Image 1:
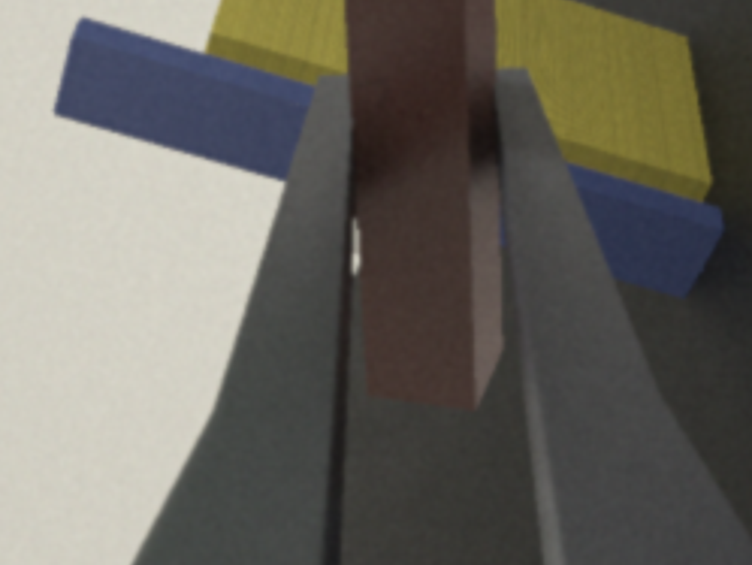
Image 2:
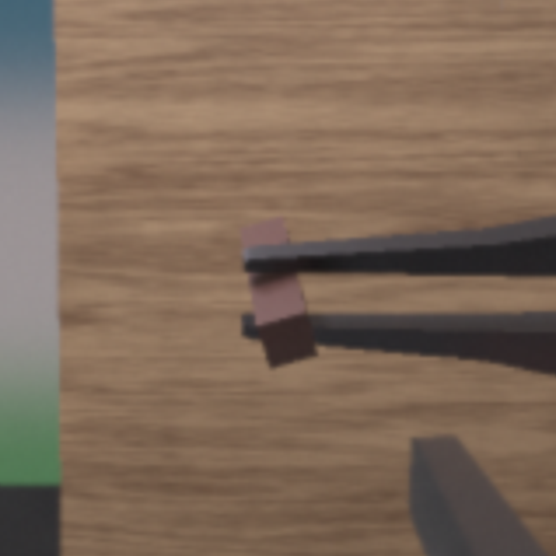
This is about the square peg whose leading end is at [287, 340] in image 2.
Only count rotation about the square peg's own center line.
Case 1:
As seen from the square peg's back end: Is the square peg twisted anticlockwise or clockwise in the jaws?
Clockwise
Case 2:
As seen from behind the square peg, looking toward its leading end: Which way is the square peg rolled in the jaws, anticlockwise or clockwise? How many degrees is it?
17.0° clockwise
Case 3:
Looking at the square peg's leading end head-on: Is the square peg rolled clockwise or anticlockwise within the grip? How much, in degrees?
17.0° anticlockwise
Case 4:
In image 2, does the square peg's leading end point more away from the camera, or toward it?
Toward
